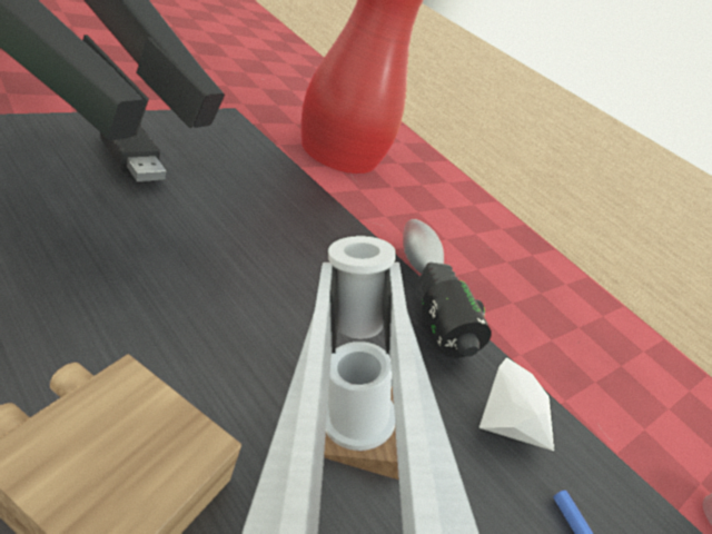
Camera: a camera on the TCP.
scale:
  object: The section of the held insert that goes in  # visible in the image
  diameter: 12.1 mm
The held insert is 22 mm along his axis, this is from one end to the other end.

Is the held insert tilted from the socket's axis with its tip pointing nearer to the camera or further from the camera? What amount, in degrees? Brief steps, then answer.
If it were straight, the held insert would be seen about 47° from end-on
It's seen about 55° from end-on
Its back end leans 55 - 47 = 8° further from the camera, so its tip points nearer to the camera
So: Nearer, 8 degrees

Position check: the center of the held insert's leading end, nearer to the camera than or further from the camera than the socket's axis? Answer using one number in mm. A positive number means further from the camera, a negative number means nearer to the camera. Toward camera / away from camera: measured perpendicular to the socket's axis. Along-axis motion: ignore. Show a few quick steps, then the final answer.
Tip at (360, 324), socket at (359, 364)
Gap along the axis ≈ 11.8 mm
Pushed straight in, it lands at (360, 356)
Its miss has a component of 8.1 px further from the camera
Scale that way ≈ 2.66 px/mm
Offset = 8.1 / 2.66 = 3.0 mm
So: +3.0
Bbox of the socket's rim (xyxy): [336, 348, 381, 381]
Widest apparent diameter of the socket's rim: 45 px
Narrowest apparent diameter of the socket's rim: 33 px
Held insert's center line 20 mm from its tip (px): (361, 258)
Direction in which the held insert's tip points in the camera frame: [-0.02, 0.88, 0.48]
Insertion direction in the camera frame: [0.00, 0.81, 0.59]
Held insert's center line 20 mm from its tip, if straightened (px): (360, 264)
